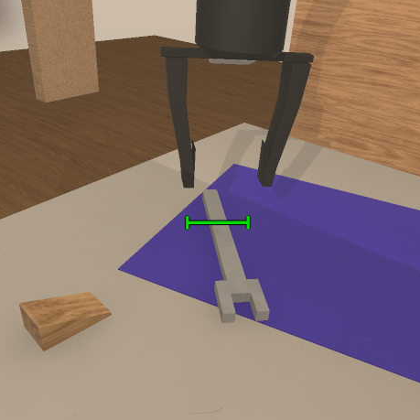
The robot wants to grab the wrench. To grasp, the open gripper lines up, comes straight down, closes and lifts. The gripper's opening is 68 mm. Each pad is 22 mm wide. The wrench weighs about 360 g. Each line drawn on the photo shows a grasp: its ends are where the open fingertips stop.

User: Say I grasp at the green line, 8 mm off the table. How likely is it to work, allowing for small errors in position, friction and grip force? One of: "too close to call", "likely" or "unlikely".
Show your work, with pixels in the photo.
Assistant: Open fingertips: [187, 222] and [248, 222]
Way in: clear.
The fingers overlap it by 3 mm from their tips.
Width at the pads: 18 mm
Once gripped, the pads press on it head-on.
Weight: about 360 g
Center of mass: [225, 248], 45 mm horizontally from the middle of where it's gripped
The pads can hold that.
Answer: likely
